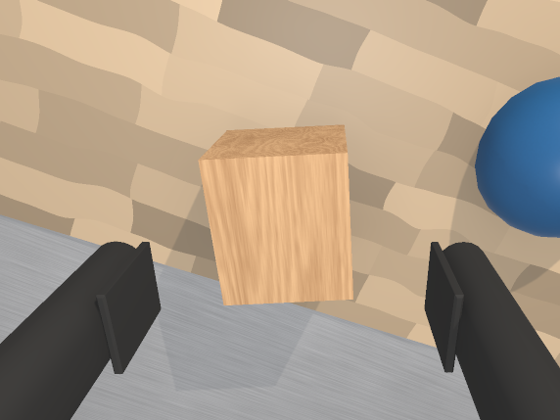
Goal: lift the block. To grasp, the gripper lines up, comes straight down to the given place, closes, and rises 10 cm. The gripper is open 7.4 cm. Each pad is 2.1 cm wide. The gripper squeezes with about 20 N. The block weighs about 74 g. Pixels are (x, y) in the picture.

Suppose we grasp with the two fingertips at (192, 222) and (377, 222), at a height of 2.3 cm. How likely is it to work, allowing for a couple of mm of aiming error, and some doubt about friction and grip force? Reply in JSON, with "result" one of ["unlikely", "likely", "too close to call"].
{"result": "likely"}
